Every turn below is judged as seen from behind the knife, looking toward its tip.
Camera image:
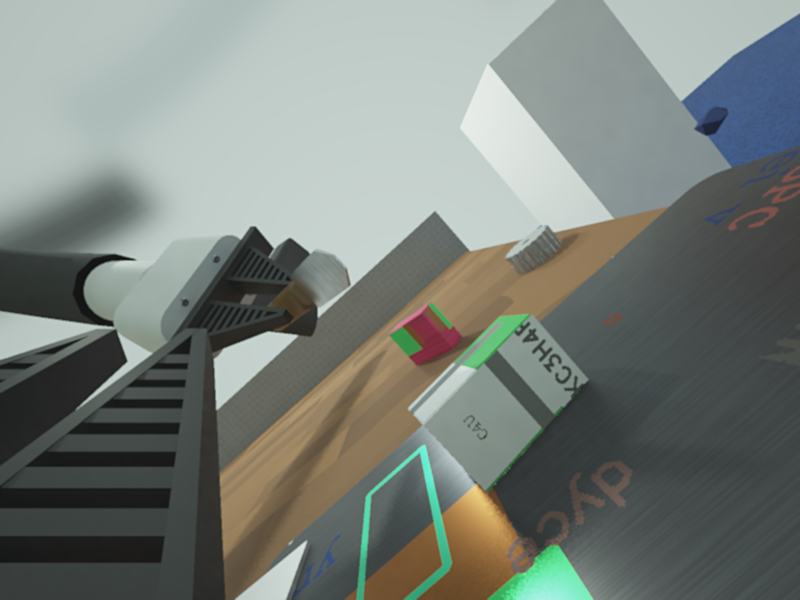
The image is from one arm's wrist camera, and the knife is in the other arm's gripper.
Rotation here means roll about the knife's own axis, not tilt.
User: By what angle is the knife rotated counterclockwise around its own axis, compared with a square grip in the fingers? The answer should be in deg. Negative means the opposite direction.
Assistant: 16.2
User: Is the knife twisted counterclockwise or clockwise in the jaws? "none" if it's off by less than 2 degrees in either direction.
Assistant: Counterclockwise
